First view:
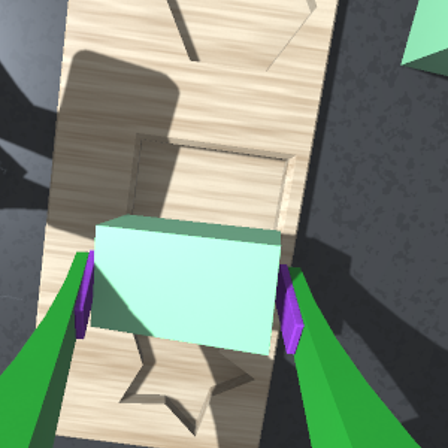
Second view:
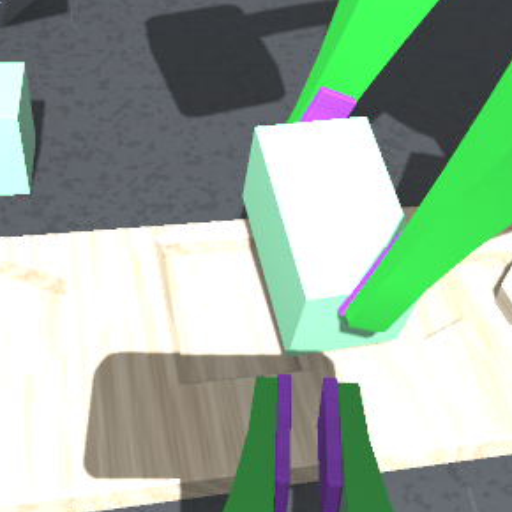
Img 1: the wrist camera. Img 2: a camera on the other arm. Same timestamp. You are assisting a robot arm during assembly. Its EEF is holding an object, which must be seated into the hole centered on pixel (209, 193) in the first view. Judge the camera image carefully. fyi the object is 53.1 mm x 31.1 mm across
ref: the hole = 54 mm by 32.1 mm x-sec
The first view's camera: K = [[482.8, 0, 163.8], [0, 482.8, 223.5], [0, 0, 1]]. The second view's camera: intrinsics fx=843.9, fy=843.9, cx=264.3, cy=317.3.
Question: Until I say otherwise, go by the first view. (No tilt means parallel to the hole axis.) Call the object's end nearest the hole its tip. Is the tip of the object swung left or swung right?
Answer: It's swung right.

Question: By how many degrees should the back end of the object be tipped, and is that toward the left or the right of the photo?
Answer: 13°, toward the right.

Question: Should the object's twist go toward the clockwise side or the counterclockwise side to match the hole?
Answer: clockwise

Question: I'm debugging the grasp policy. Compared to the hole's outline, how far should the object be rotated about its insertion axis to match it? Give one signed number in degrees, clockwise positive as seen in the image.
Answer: 3°

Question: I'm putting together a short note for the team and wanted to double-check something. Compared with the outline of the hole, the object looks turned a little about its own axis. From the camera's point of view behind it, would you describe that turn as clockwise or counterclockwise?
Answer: Counterclockwise

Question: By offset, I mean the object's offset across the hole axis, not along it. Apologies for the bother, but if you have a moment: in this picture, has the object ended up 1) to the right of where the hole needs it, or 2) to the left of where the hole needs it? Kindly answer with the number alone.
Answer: 2

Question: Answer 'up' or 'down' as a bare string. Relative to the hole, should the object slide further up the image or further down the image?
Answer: up
